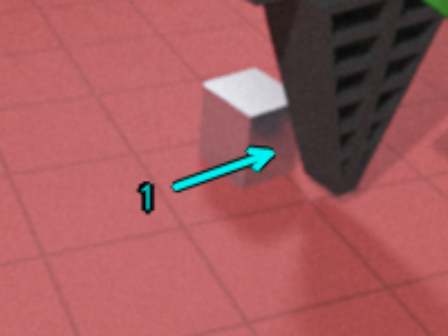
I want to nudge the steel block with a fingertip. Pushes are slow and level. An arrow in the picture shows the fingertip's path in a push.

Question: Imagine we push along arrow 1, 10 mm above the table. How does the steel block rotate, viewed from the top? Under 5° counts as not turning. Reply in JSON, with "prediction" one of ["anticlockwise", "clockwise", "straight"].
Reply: {"prediction": "anticlockwise"}

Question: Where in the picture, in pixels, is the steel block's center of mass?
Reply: [249, 127]
